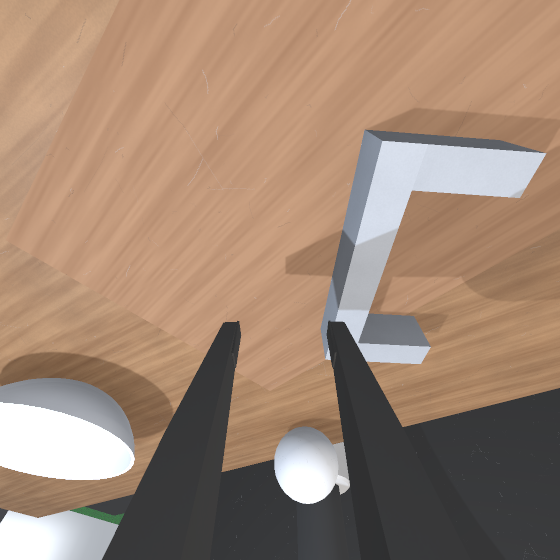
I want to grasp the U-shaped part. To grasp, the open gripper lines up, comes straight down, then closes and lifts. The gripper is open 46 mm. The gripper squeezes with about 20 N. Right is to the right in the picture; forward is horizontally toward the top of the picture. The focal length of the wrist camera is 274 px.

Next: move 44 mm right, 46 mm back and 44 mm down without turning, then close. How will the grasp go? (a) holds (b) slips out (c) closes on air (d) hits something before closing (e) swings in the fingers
d

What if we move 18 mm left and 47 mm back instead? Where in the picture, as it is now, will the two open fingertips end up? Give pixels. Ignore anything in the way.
[217, 380] and [290, 380]

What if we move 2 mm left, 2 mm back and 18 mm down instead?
[241, 307] and [319, 306]
